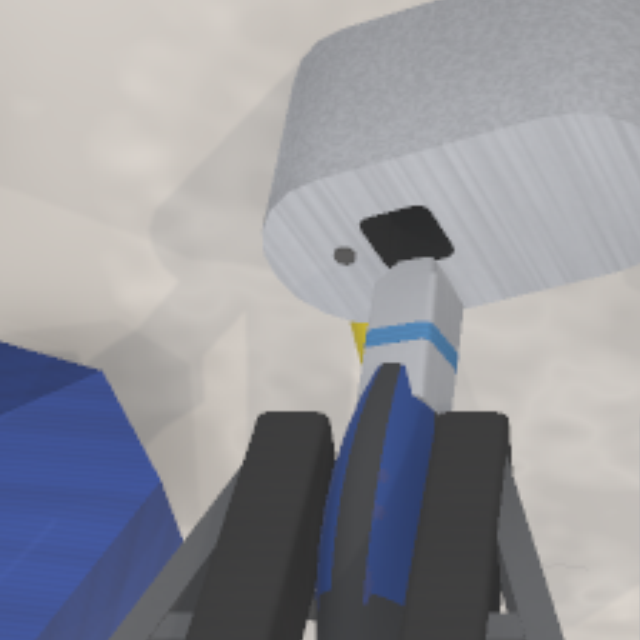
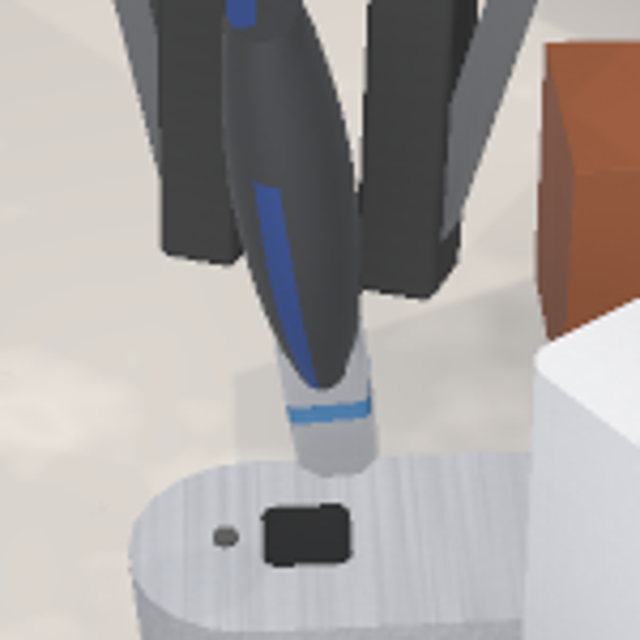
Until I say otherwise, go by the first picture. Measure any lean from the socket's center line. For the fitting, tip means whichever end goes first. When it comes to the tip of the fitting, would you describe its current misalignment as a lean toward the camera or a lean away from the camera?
Toward
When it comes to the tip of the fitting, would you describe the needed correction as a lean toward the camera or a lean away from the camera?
Away
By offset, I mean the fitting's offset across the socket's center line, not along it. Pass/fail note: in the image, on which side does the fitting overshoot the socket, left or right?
Right
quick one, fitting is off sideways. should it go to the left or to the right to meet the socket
to the left
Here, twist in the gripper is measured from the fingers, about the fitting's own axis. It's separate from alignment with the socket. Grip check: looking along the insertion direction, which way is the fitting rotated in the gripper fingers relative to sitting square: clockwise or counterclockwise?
Counterclockwise
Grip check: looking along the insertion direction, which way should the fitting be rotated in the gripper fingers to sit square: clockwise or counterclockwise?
Clockwise
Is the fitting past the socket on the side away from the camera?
No
